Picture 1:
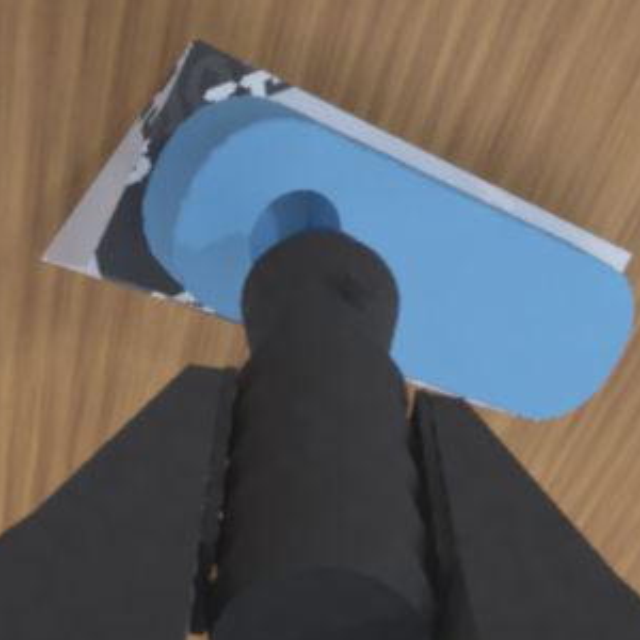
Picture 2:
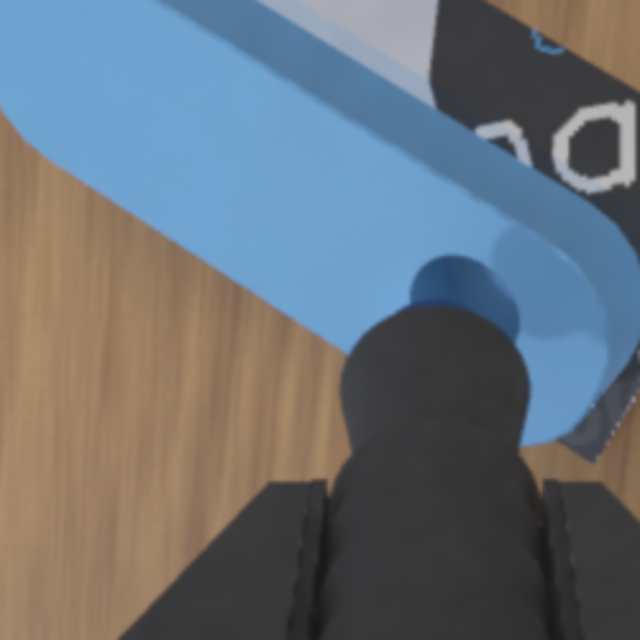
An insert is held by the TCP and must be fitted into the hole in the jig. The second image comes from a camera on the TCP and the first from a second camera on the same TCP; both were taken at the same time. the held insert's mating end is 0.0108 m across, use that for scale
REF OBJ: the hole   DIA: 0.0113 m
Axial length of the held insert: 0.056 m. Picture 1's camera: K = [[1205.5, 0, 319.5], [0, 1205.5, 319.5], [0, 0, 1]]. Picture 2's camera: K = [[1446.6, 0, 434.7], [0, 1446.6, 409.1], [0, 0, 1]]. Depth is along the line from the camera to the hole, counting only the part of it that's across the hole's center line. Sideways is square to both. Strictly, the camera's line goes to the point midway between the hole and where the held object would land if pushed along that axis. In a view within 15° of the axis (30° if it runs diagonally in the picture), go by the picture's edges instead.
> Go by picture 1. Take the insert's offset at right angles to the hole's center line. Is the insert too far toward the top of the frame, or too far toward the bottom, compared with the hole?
Too far toward the bottom

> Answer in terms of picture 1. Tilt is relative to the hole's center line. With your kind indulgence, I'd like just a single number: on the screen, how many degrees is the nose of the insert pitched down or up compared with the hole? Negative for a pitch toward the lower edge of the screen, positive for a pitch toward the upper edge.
+19°

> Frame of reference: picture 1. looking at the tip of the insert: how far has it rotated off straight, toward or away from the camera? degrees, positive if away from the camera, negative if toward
+20°

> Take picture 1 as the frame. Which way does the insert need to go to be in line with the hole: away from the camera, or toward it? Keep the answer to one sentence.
It needs to go away from the camera.
